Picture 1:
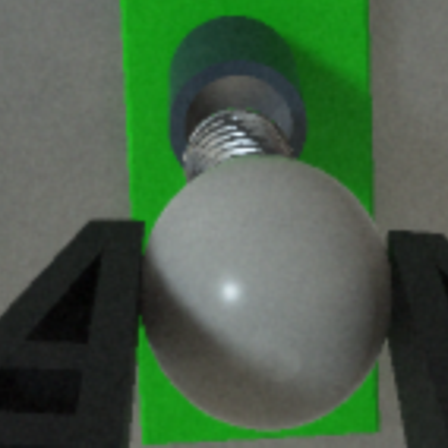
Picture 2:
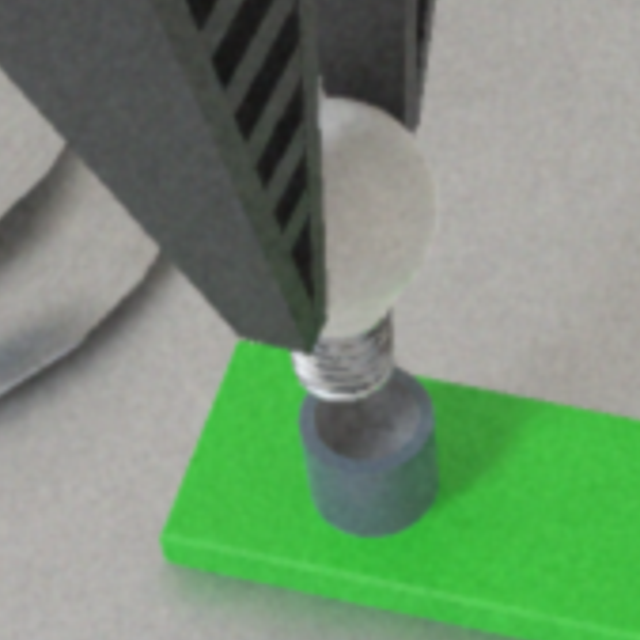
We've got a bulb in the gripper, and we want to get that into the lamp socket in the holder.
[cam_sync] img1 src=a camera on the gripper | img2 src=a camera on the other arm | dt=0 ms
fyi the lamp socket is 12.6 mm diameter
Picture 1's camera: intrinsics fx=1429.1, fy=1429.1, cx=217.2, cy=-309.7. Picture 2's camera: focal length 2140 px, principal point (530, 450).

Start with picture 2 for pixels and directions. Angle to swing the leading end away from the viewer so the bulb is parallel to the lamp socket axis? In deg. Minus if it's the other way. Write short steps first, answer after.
If it were straight, the bulb would be seen about 36° from end-on
It's seen about 39° from end-on
Its rear end leans 39 - 36 = 3° away from the viewer, so its leading end points toward the viewer
Answer: 3

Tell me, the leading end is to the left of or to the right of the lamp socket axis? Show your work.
Leading end at (343, 362), lamp socket at (366, 416)
Gap along the axis ≈ 11.2 mm
Pushed straight in, it lands at (351, 416)
Its miss has a component of 14.6 px to the left
Scale that way ≈ 8.37 px/mm
Offset = 14.6 / 8.37 = 1.7 mm
Answer: left

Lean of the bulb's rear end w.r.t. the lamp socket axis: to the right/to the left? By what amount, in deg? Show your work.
Leading end at (343, 362)
30 mm back along its center line: (328, 182)
If it were straight, that would be at (320, 193)
The difference has a component of 8.8 px to the right
At about 9.65 px/mm, that's 8.8 / 9.65 = 0.9 mm
Its rear end leans asin(0.9 / 30) = 2° that way, so its leading end points to the left
Answer: right, 2°
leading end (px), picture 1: (237, 157)
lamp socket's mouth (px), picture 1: (237, 127)
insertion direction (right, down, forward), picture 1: [-0.03, -0.13, 0.99]
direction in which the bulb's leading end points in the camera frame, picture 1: [-0.09, -0.14, 0.99]
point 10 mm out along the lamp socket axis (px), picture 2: (359, 367)
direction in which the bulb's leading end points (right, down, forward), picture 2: [-0.02, 0.59, 0.80]
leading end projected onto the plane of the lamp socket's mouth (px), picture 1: (233, 113)
